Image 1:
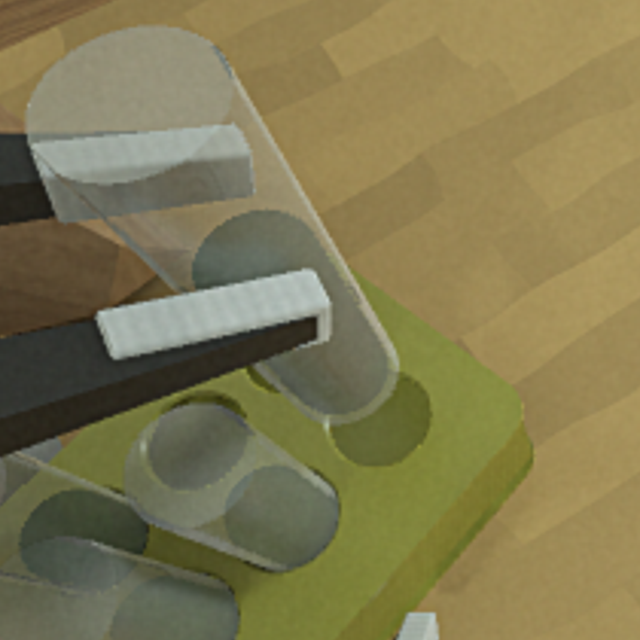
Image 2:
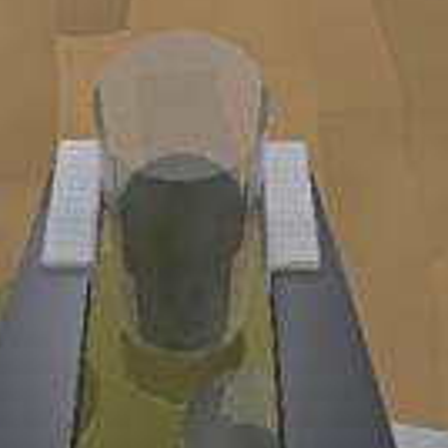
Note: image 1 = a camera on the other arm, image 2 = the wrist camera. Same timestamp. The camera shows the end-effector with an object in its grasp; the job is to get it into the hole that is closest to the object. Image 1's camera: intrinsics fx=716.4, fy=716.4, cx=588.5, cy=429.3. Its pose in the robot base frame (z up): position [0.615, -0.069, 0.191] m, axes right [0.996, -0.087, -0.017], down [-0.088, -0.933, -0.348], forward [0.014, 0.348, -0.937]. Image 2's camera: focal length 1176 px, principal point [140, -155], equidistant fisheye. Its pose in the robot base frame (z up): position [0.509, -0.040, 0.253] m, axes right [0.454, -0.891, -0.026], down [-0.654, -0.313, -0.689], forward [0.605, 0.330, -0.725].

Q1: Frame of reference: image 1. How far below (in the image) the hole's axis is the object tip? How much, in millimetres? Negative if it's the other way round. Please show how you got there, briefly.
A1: Tip at [344, 374], hole at [378, 417]
Gap along the axis ≈ 21.1 mm
Pushed straight in, it lands at [378, 416]
Its miss has a component of 1.0 px up in the image
Scale that way ≈ 4.42 px/mm
Offset = 1.0 / 4.42 = 0.2 mm
So: -0.2
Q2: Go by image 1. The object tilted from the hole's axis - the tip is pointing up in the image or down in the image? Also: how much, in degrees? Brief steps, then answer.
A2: Tip at [344, 374]
50 mm back along its center line: [204, 195]
If it were straight, that would be at [202, 198]
The difference has a component of 2.8 px up in the image
At about 7.1 px/mm, that's 2.8 / 7.1 = 0.4 mm
Its top leans asin(0.4 / 50) = 0° that way
So: 0°
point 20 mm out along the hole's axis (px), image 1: [347, 378]
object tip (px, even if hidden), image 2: [182, 305]
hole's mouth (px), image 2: [183, 347]
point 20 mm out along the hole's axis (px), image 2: [183, 308]
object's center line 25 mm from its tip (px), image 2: [182, 243]
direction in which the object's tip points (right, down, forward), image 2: [0.03, 0.69, 0.72]
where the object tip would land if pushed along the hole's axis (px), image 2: [181, 347]
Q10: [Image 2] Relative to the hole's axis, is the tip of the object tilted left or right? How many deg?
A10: 0°
